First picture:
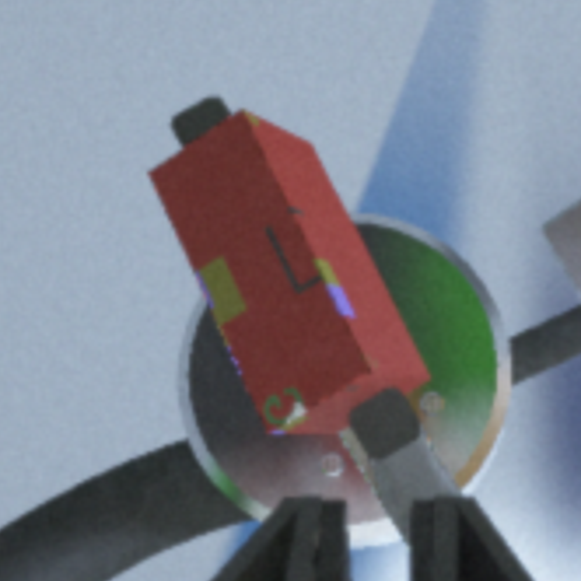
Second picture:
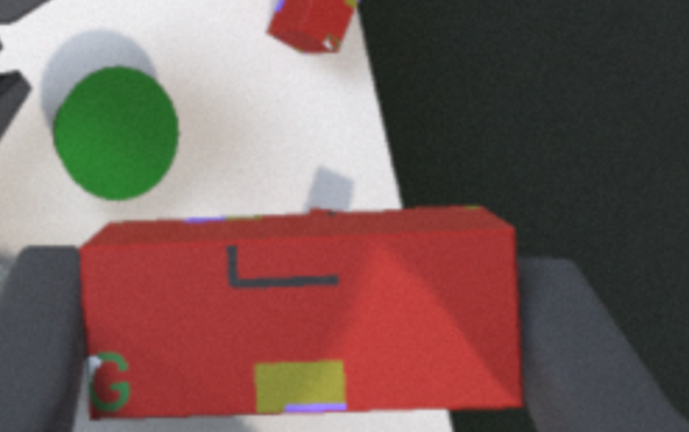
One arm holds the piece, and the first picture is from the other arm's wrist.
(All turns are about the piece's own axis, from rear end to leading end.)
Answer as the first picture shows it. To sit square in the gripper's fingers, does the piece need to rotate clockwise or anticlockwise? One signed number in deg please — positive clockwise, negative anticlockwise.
-4.3

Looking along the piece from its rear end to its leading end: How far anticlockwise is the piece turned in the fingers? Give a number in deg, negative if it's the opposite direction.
4.3

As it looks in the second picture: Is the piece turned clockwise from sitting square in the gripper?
no

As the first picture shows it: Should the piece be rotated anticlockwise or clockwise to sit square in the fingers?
anticlockwise
